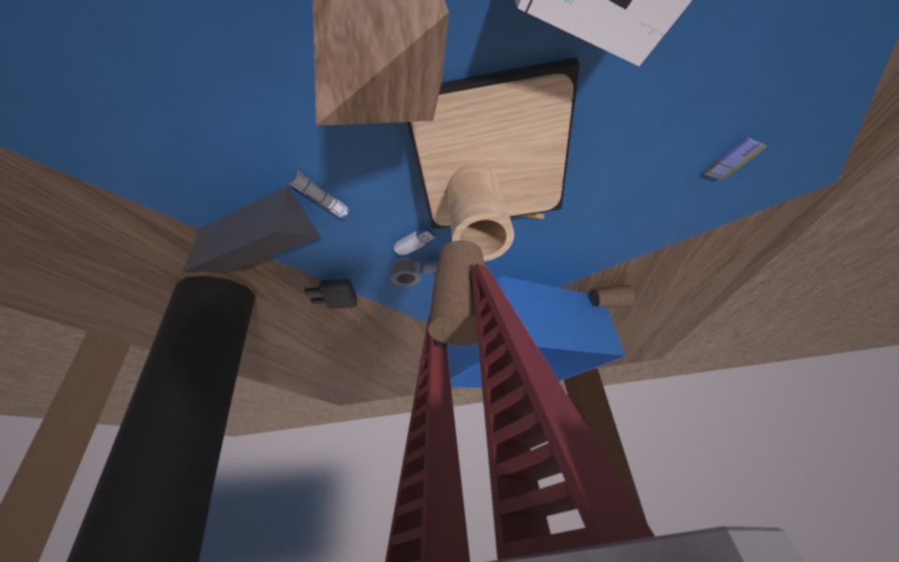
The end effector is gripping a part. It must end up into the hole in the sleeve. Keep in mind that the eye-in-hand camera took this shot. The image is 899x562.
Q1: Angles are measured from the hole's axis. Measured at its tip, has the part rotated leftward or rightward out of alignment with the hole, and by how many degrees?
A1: Rightward, 6°
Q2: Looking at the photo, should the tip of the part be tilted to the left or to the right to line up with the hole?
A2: To the left.
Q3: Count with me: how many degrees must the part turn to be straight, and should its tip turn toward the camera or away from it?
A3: 5 degrees, away from the camera.
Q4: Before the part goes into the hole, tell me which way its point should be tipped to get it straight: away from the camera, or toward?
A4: Away
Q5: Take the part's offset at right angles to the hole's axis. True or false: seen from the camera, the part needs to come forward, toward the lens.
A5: False
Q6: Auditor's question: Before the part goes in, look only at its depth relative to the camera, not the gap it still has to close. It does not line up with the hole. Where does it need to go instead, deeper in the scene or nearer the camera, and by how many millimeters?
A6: Deeper in the scene, 11.4 mm
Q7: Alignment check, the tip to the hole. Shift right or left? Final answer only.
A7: Right
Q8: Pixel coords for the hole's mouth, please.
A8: [483, 238]
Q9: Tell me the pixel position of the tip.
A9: [460, 255]
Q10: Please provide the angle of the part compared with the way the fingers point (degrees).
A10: 7°
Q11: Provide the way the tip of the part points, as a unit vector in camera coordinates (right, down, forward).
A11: [0.02, -0.79, 0.61]
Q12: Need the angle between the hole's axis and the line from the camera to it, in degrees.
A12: 41°
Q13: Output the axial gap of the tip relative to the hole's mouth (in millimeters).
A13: 22.9 mm
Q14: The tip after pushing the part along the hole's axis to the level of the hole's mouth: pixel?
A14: [457, 226]
